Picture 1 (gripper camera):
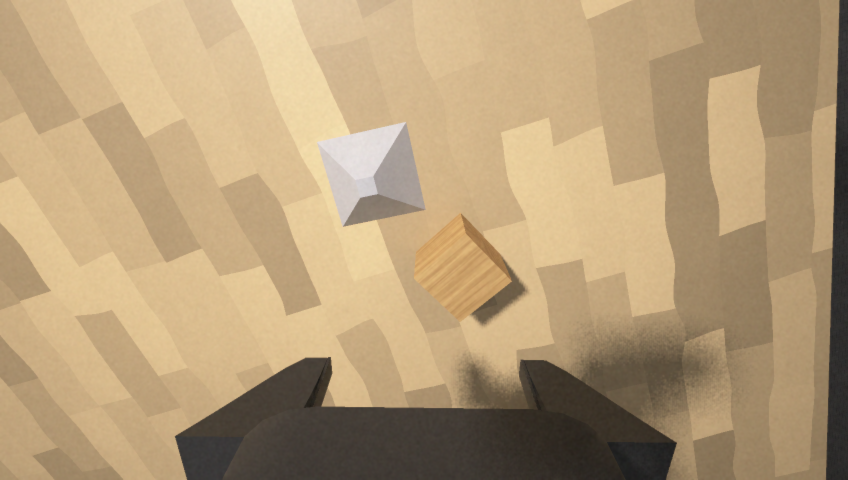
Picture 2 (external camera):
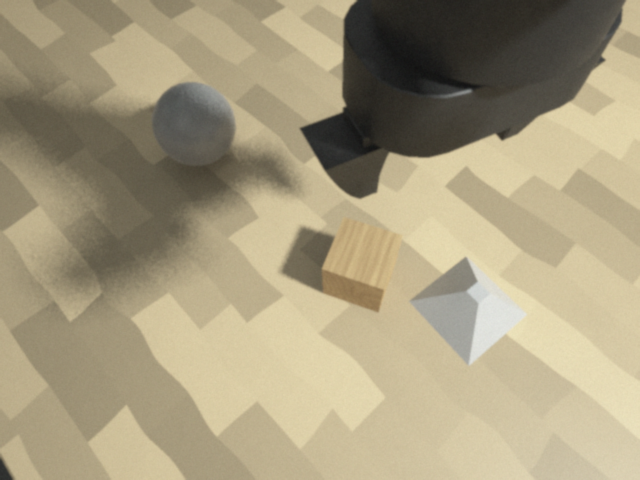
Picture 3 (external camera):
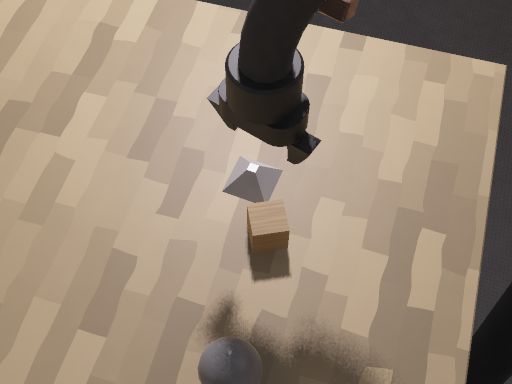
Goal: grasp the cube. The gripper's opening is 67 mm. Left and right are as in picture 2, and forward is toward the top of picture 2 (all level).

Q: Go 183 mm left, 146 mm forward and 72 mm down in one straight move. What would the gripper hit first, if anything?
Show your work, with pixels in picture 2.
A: Path of the gripper's tip: (437, 160) to (153, 70)
Height above the table: 149 mm to 77 mm
Nothing is in the way.
Answer: Nothing
